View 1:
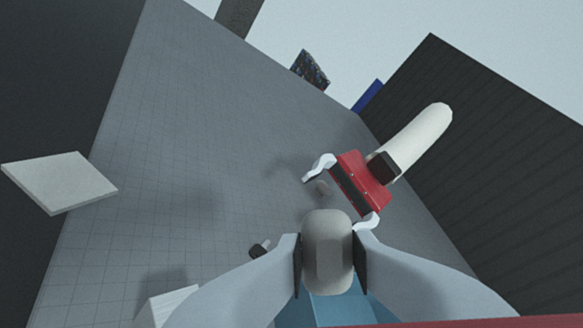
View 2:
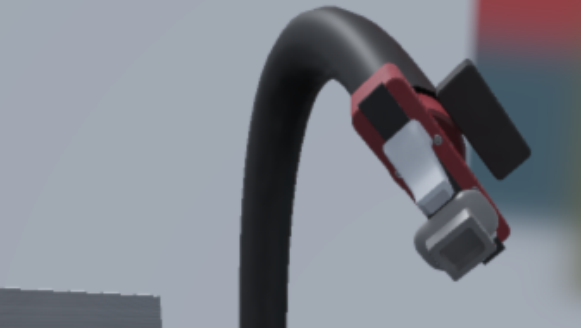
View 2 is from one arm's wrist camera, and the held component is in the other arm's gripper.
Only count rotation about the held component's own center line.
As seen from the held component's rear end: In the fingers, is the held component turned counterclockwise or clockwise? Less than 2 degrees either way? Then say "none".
none
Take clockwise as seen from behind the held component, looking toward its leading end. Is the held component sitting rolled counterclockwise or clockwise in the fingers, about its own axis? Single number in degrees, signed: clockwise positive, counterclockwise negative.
1
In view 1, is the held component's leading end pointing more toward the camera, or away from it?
away
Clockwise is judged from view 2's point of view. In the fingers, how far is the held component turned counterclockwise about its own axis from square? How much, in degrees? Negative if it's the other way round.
1
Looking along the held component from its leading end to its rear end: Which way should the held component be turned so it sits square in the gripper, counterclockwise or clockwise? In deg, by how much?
clockwise, 1 degree
